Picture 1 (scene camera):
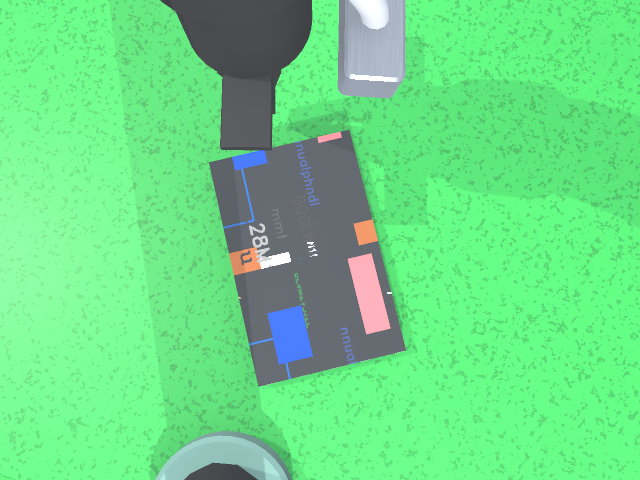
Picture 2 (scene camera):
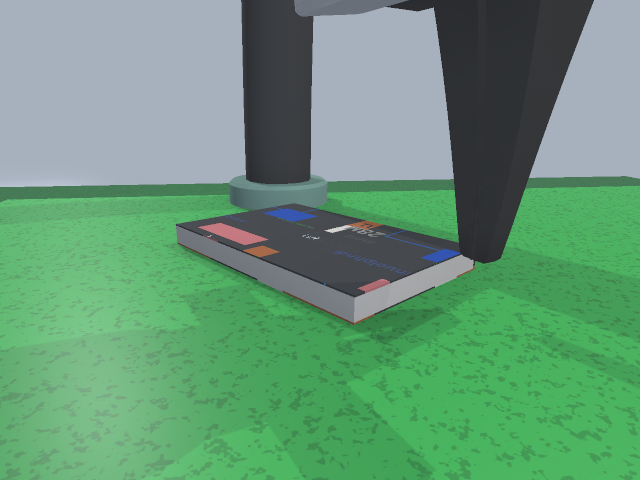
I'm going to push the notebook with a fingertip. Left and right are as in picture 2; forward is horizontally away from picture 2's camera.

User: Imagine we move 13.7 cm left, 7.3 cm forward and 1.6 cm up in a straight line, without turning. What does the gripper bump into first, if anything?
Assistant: Nothing
